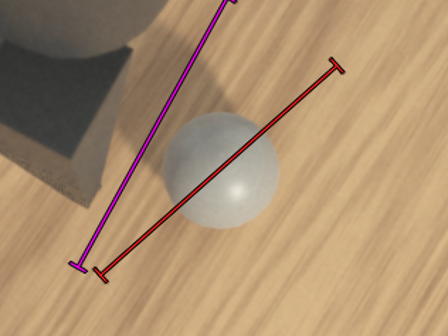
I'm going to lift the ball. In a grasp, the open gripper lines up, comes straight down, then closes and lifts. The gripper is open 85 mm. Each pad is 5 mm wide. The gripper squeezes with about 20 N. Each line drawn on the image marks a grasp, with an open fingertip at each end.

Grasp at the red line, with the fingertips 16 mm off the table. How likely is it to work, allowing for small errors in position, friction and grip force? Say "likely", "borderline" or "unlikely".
likely
